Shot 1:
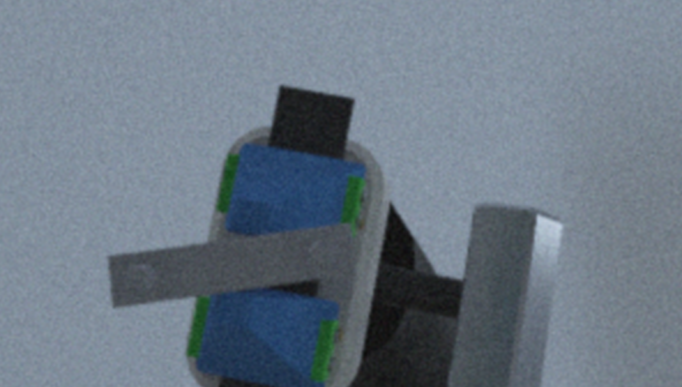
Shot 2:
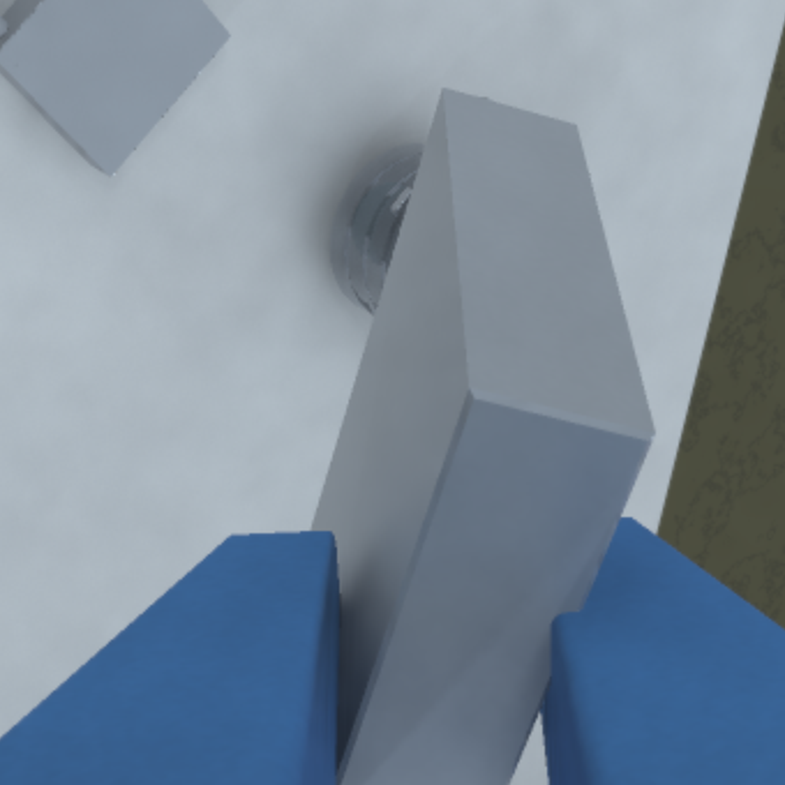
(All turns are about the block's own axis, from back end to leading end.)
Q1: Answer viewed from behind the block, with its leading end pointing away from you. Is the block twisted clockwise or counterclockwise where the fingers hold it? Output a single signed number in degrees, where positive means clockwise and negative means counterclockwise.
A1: 18

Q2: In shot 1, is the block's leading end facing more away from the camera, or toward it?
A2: Toward

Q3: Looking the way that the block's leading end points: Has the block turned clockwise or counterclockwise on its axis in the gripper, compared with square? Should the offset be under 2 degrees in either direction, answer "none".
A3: Clockwise
